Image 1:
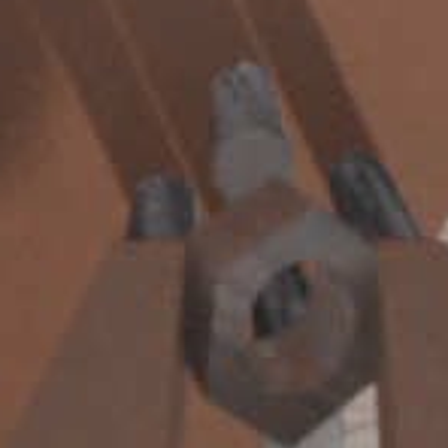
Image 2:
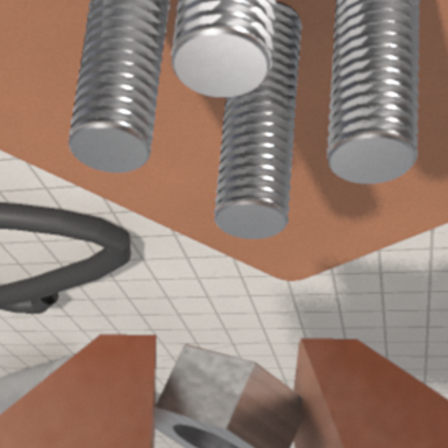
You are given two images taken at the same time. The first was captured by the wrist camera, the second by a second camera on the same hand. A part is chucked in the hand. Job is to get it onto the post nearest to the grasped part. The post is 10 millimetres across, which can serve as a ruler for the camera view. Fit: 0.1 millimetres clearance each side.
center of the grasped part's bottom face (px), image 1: (263, 279)
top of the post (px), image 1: (253, 168)
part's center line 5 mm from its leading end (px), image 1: (285, 306)
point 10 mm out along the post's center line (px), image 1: (257, 203)
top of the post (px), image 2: (250, 222)
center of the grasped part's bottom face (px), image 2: (239, 382)
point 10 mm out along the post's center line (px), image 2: (244, 292)
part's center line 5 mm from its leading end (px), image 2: (223, 418)
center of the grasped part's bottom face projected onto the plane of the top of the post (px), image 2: (253, 215)
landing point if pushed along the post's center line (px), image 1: (251, 184)
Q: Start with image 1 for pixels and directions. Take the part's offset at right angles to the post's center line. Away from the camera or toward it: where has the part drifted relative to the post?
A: Away from it
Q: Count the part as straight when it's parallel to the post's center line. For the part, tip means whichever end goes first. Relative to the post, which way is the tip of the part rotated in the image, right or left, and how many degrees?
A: Left, 18.3 degrees
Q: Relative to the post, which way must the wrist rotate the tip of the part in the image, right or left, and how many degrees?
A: Right, 18.3 degrees
